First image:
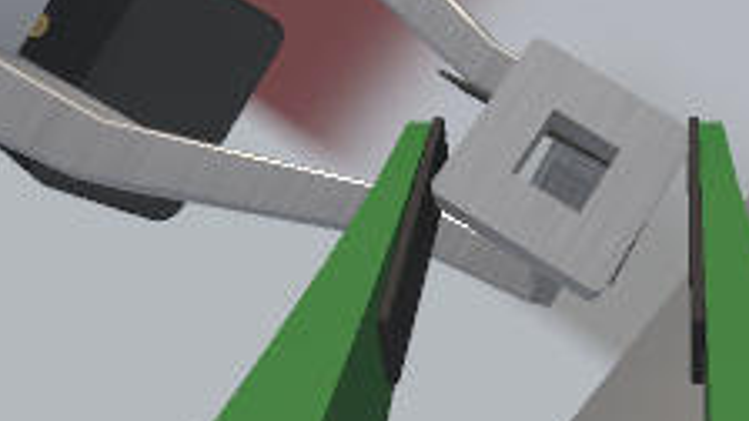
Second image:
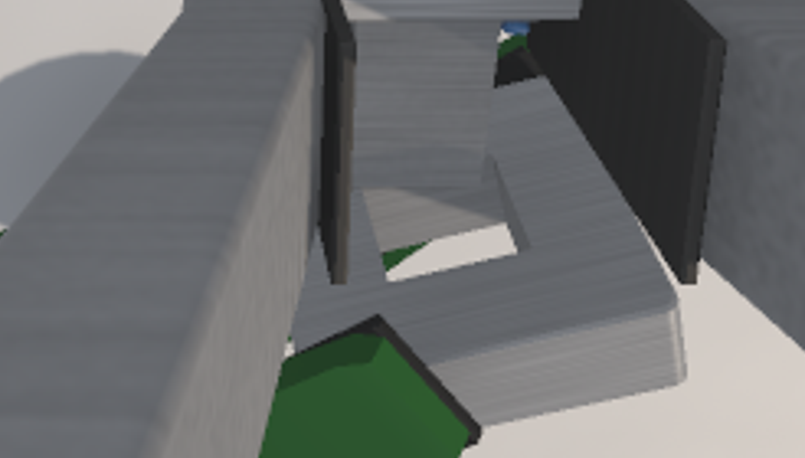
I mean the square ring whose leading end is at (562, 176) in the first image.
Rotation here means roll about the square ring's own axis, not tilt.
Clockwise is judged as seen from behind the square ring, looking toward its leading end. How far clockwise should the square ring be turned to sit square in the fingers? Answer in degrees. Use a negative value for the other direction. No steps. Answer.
-30
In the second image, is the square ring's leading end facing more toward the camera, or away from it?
Toward
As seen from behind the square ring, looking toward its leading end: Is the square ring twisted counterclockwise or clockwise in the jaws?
Clockwise
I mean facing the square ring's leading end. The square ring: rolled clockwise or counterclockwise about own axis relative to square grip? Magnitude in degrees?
Counterclockwise, 30°
